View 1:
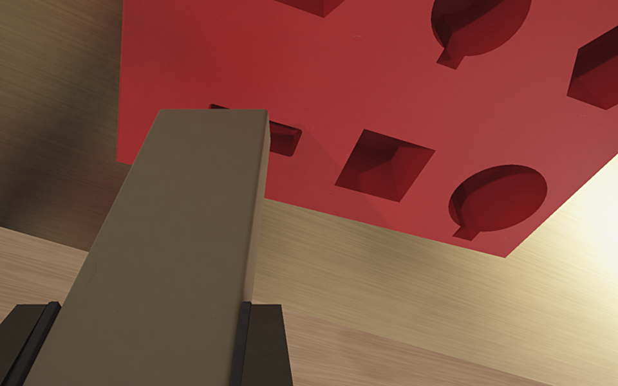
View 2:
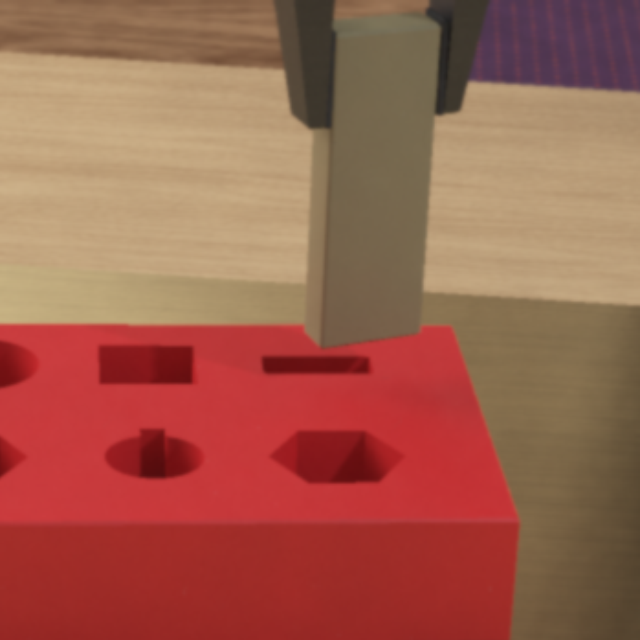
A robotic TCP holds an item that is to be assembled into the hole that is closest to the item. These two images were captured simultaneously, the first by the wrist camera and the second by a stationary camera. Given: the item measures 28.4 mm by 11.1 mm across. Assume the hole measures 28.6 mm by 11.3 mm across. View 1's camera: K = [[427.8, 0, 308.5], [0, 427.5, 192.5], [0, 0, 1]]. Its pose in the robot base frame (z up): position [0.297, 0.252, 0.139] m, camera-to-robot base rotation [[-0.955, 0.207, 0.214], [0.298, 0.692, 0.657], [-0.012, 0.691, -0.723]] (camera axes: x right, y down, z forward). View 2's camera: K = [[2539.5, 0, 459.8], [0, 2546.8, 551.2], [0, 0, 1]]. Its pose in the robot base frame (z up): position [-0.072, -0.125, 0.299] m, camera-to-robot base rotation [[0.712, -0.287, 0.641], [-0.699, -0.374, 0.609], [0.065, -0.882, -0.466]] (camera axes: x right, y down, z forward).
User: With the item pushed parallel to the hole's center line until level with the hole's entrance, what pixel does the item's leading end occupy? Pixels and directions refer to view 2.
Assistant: (360, 376)
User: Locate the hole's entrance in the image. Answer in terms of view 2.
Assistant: (317, 365)
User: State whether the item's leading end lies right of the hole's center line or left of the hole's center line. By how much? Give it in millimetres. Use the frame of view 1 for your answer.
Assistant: left, 10 mm
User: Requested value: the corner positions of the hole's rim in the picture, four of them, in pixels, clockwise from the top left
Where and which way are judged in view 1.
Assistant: (209, 102), (303, 130), (292, 157), (202, 133)
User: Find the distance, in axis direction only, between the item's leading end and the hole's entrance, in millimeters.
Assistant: 12 mm
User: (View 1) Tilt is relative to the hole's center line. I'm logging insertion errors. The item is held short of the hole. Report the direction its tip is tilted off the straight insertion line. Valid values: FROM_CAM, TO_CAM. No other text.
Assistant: FROM_CAM
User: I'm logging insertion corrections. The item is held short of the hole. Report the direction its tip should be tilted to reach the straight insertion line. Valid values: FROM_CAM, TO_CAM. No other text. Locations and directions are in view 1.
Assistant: TO_CAM
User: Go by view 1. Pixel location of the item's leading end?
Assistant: (216, 125)
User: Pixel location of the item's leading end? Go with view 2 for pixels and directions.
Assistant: (362, 334)
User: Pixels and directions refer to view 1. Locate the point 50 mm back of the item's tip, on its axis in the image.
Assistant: (172, 277)
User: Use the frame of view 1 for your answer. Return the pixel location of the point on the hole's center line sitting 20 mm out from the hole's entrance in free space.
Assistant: (245, 175)
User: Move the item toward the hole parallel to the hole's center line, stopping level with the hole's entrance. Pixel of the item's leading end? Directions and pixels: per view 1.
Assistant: (223, 101)
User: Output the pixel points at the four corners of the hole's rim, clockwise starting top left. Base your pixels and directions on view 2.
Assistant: (260, 355), (369, 356), (374, 374), (263, 373)
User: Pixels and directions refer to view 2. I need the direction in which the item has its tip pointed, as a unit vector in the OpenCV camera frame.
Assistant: [-0.07, 0.87, 0.50]
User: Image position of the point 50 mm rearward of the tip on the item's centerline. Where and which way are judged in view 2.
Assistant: (372, 148)
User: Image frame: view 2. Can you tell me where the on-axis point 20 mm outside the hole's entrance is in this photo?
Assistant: (320, 293)
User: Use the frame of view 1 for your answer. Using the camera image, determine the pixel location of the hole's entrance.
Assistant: (252, 131)
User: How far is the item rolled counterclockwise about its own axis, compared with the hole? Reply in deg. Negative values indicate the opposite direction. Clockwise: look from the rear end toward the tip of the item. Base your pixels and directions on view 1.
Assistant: 19
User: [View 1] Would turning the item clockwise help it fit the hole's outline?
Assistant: Yes.
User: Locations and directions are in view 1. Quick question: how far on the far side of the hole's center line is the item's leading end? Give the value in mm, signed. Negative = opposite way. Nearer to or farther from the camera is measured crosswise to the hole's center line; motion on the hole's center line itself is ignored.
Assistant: -8
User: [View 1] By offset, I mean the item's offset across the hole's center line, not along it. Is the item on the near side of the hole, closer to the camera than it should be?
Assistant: Yes
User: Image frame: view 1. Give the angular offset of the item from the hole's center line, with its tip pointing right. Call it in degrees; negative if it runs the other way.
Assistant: 0
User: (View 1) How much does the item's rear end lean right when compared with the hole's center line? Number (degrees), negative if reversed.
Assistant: 0
